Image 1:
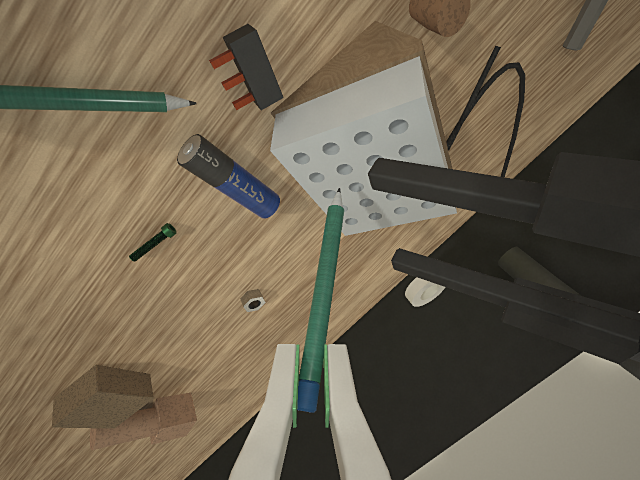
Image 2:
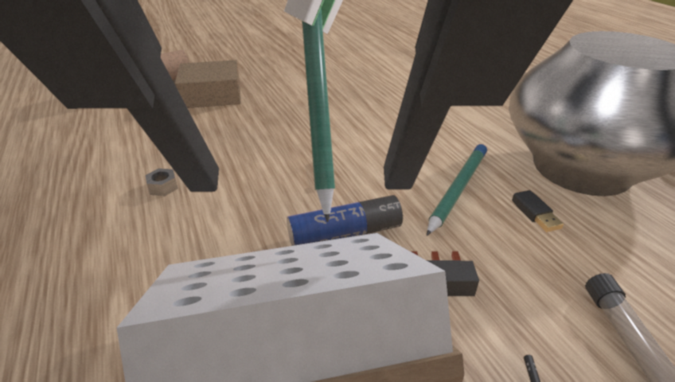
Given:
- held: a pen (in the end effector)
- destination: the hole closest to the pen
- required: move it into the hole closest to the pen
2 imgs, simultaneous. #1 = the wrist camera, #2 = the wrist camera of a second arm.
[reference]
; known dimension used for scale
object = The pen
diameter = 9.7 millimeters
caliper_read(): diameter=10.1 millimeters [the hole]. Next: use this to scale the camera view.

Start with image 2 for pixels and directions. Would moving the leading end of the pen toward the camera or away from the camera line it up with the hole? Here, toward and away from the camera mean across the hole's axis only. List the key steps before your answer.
Image 2: leading end at (327, 222), hole at (329, 254)
Image 1: leading end at (339, 188), hole at (344, 169)
Let g be the gap along the axis, d the offset away from image 2's camera, and s the offset to the right in image 2
s ≈ 1.1 mm
In image 2 it looks 14.9 mm out along the axis: 0.98 g + 0.22 d = 14.9
In image 1 it looks -2.9 mm across the axis (right is positive): -0.96 d - 0.27 s = -2.9
Solving: g = 14.6 mm, d = 2.7 mm
Answer: toward
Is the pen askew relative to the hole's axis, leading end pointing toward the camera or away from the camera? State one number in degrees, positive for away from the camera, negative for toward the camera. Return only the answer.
-6
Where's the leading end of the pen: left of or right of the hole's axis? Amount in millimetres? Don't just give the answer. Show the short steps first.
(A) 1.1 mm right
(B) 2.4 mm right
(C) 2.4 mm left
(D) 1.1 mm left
Leading end at (327, 222), hole at (329, 254)
Gap along the axis ≈ 14.7 mm
Pushed straight in, it lands at (331, 252)
Its miss has a component of 2.3 px right
Scale that way ≈ 2.13 px/mm
Offset = 2.3 / 2.13 = 1.1 mm
Answer: A
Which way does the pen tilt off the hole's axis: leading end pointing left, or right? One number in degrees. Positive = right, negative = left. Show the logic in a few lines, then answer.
Leading end at (327, 222)
50 mm back along its center line: (319, 116)
If it were straight, that would be at (314, 115)
The difference has a component of 4.5 px right
At about 2.15 px/mm, that's 4.5 / 2.15 = 2.1 mm
Its rear end leans asin(2.1 / 50) = 2° that way, so its leading end points left
Answer: -2
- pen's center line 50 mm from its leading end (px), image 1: (327, 264)
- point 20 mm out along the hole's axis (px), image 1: (344, 196)
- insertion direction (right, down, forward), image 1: [0.05, -0.88, 0.47]
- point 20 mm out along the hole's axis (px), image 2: (324, 211)
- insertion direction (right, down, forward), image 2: [0.12, 0.99, 0.08]
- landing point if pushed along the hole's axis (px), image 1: (339, 169)
